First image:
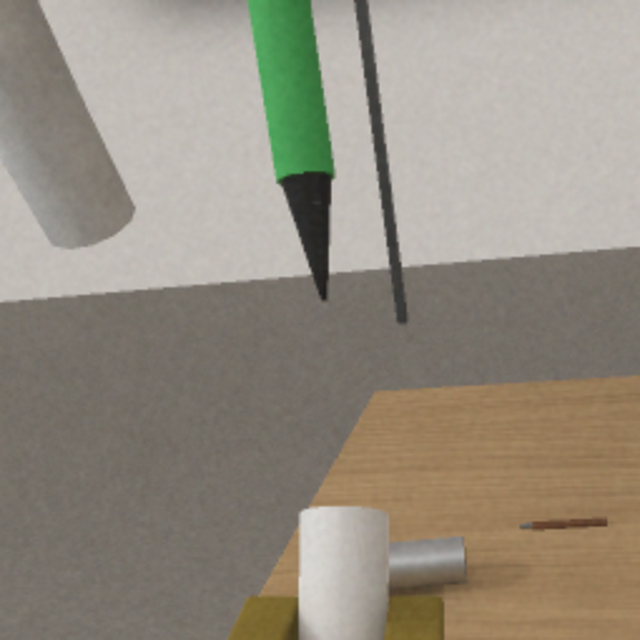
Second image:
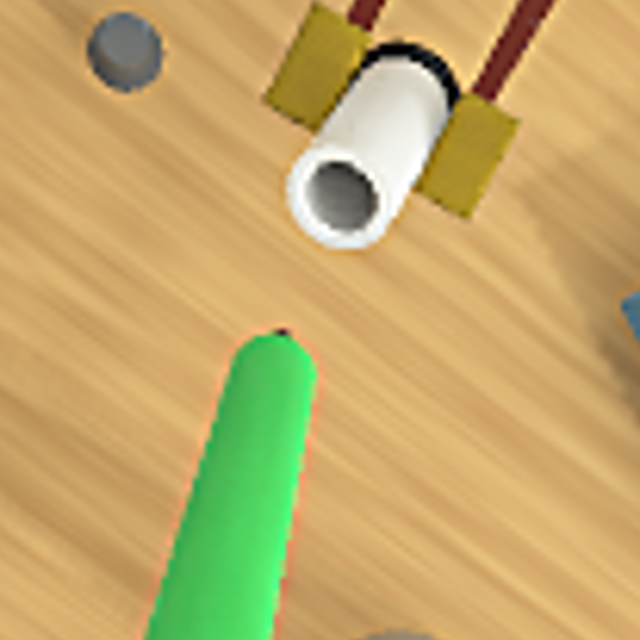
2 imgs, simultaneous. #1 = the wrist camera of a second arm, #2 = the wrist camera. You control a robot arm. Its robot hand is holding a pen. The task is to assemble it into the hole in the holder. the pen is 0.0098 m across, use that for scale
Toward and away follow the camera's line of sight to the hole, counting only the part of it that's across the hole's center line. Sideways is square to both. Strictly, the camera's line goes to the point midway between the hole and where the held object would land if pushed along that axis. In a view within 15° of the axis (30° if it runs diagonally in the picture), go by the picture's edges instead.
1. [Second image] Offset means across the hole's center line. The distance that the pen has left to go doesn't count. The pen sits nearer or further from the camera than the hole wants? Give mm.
Nearer, 2.8 mm.

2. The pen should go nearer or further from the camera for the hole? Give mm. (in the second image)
Further, 2.8 mm.

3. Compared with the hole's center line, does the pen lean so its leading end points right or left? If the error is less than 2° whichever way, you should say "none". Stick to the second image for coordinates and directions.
left

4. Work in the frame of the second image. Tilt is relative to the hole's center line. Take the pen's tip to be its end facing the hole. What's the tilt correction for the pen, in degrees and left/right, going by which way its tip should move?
5° right

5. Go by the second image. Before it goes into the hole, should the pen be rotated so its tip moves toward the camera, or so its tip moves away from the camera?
It should be rotated so its tip moves toward the camera.

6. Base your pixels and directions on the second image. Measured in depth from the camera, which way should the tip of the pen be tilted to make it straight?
Toward the camera
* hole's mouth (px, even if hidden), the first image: [344, 514]
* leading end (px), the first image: [324, 301]
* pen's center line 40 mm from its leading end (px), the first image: [284, 34]
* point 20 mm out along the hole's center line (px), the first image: [346, 399]
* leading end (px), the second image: [283, 331]
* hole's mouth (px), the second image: [339, 199]
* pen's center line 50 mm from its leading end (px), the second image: [251, 465]
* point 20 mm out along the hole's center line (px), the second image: [292, 268]
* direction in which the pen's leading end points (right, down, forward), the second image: [0.01, -0.46, 0.89]
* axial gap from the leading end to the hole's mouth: 36.4 mm
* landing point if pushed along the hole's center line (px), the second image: [369, 198]
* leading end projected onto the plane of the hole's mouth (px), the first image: [321, 511]

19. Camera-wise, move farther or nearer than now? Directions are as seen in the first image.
Farther

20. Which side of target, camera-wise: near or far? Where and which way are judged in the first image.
Near.

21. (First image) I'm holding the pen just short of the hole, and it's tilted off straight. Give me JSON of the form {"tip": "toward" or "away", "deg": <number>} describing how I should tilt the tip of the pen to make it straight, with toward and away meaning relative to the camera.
{"tip": "toward", "deg": 19}
